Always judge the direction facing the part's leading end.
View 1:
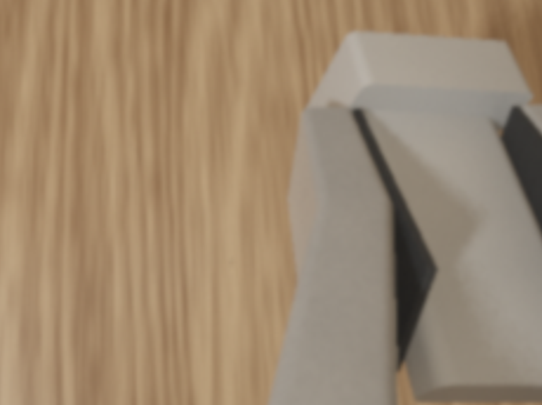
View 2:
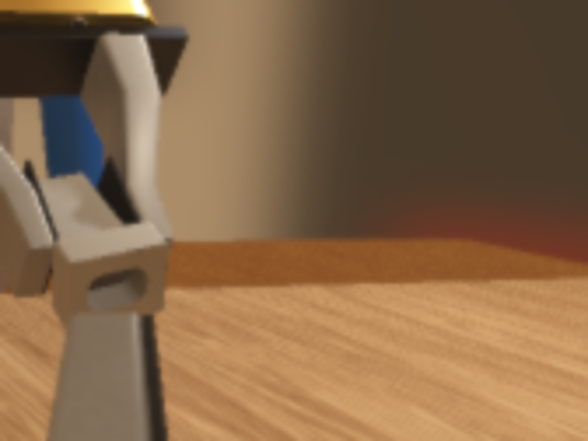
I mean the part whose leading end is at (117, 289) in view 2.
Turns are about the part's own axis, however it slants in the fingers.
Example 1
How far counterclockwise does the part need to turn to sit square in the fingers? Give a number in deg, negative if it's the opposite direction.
-8

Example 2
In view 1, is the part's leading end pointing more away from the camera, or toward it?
away

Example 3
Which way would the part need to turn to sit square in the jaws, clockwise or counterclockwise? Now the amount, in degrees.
8° clockwise
